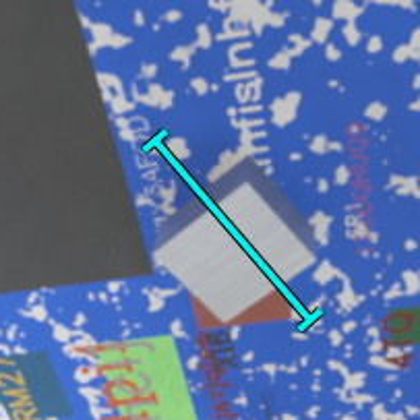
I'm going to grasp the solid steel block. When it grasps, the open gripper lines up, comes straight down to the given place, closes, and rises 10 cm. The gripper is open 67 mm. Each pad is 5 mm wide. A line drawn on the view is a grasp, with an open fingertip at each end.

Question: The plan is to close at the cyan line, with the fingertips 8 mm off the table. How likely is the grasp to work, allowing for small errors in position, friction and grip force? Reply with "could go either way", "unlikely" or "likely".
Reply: likely
